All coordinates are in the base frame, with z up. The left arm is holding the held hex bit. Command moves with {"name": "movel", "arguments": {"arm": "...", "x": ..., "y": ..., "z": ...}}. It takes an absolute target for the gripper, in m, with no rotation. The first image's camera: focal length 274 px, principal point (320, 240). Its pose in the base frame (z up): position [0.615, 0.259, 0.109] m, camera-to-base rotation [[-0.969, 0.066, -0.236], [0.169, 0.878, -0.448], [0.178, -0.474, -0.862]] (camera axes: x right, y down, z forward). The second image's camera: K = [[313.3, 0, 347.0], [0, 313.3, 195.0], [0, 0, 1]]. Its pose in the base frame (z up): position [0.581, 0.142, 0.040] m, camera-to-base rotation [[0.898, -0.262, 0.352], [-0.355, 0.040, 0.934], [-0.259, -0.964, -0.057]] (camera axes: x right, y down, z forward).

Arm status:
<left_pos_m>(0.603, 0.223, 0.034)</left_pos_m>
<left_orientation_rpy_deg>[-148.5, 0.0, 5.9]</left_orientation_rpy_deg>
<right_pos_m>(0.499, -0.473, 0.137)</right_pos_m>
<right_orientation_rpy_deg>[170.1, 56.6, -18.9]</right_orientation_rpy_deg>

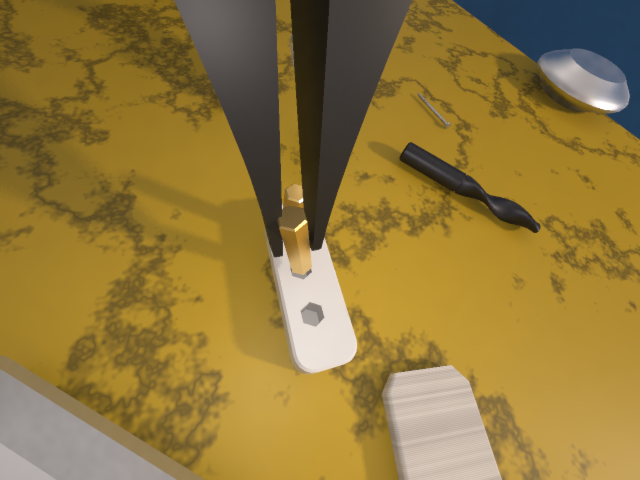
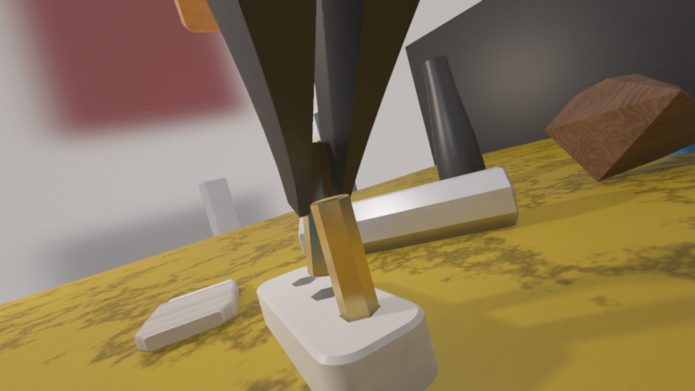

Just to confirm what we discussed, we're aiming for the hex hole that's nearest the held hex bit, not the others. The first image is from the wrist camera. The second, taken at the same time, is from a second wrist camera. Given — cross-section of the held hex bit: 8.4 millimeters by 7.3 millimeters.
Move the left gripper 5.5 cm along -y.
{"name": "movel", "arguments": {"arm": "left", "x": 0.603, "y": 0.168, "z": 0.034}}
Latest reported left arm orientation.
[-148.5, 0.0, 5.9]
